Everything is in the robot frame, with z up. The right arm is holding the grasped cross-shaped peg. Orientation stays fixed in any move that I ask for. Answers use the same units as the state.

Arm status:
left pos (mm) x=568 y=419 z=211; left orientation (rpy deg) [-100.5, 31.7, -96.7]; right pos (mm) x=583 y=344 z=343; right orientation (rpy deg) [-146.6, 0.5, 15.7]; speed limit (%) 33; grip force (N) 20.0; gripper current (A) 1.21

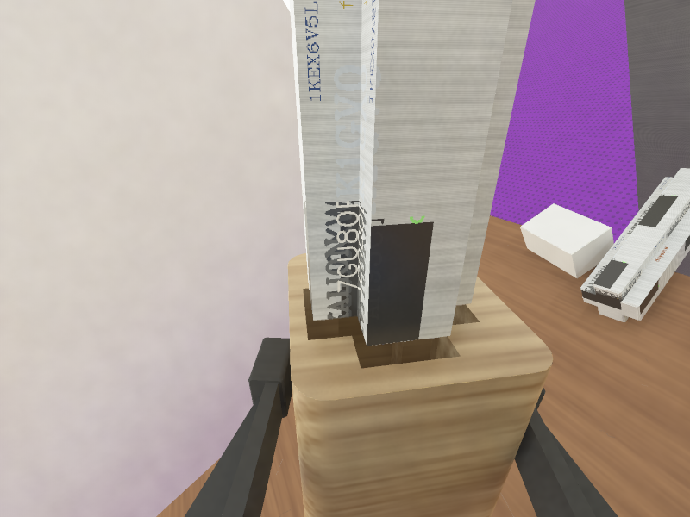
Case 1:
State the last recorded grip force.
20.0 N
